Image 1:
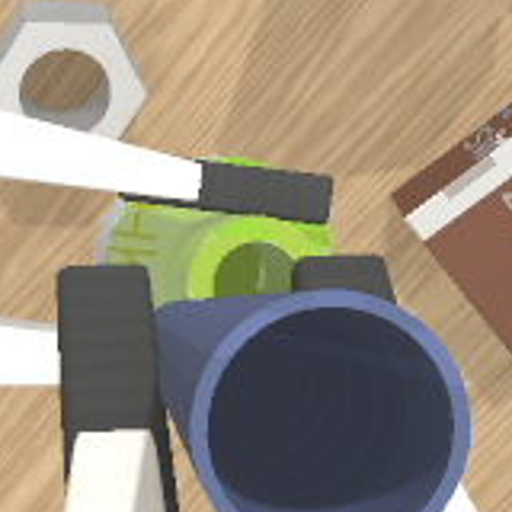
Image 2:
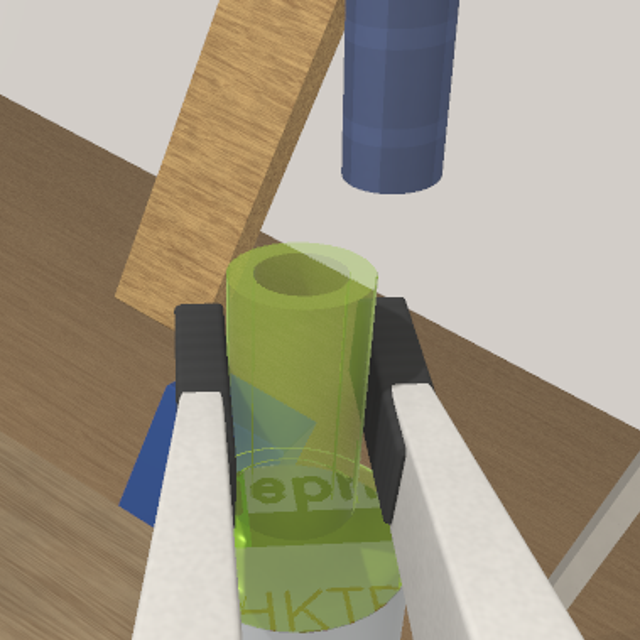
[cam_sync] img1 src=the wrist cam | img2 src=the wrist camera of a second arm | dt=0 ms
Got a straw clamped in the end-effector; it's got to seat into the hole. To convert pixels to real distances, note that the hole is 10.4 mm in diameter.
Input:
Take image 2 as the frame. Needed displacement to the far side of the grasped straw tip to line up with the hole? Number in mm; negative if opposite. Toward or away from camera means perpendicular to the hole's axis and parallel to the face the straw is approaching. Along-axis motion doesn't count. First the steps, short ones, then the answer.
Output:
Tip at [391, 172], hole at [301, 273]
Gap along the axis ≈ 14.1 mm
Pushed straight in, it lands at [377, 313]
Its miss has a component of 36.0 px to the near side
Scale that way ≈ 4.48 px/mm
Offset = 36.0 / 4.48 = 8.0 mm
So: 8.0
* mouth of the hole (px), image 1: [256, 286]
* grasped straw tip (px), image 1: [181, 341]
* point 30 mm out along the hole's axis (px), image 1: [298, 301]
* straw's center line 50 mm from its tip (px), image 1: [204, 355]
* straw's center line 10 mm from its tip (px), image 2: [398, 56]
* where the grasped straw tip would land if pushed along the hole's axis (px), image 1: [170, 331]
